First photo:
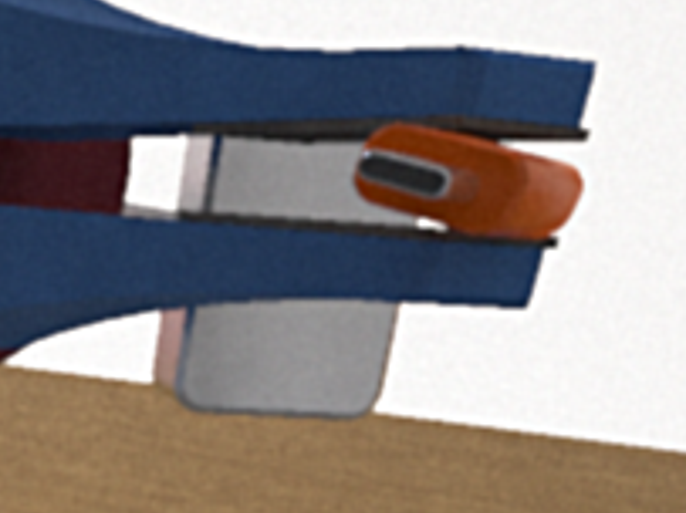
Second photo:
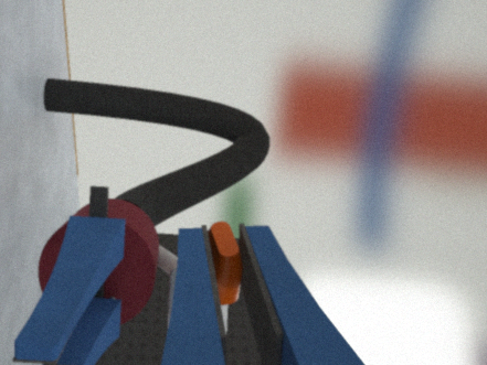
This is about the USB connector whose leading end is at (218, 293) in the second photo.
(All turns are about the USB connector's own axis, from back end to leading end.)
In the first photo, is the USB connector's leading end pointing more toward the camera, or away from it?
Toward

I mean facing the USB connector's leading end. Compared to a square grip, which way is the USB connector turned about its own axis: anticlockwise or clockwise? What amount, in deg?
Clockwise, 12 deg

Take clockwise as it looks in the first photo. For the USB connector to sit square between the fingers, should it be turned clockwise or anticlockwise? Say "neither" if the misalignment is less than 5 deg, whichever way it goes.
Anticlockwise

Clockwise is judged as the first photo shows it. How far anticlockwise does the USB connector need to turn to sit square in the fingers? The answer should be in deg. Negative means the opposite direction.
12

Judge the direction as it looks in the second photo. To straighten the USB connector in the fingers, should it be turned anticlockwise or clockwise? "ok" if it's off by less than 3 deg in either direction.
Clockwise
